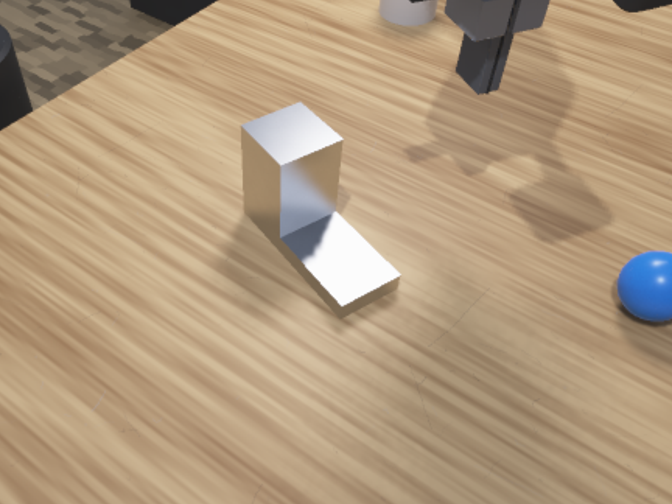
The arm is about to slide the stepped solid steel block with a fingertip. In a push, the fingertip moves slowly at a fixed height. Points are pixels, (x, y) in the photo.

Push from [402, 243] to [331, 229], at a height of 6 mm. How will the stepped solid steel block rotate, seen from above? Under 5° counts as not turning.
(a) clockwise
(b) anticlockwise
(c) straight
a
